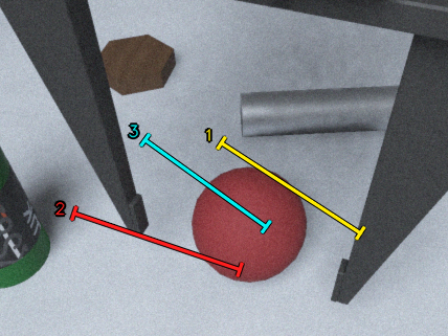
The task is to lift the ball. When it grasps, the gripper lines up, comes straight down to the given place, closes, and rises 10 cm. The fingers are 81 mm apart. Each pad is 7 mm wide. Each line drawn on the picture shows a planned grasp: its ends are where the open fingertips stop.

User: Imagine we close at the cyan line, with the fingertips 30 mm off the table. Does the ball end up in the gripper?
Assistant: No
